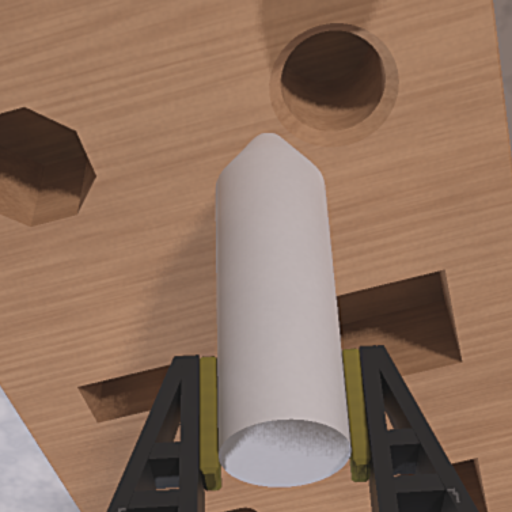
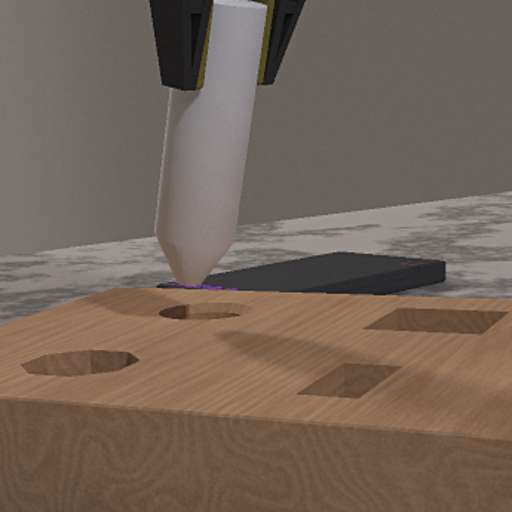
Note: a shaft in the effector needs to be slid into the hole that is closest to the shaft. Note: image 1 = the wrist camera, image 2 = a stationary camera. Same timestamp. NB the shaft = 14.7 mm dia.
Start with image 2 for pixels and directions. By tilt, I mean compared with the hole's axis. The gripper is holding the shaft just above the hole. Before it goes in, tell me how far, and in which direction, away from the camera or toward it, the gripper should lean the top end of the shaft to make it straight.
9 degrees, away from the camera
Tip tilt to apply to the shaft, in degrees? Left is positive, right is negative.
-10°
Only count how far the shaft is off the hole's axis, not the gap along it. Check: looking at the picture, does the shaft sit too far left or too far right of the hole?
Too far left
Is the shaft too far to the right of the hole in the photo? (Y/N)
N
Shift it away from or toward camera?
Away
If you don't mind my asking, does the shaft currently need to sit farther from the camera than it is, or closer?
farther
